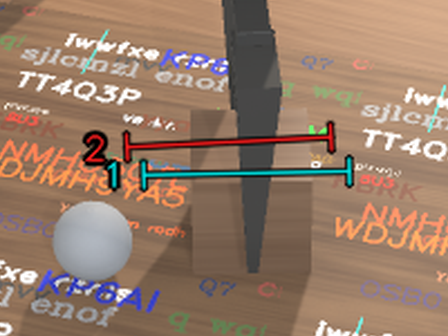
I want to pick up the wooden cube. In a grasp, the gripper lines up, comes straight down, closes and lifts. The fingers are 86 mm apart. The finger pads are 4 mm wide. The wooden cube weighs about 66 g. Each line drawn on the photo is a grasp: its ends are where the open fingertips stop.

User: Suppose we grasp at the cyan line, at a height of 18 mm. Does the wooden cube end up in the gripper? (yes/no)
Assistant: yes
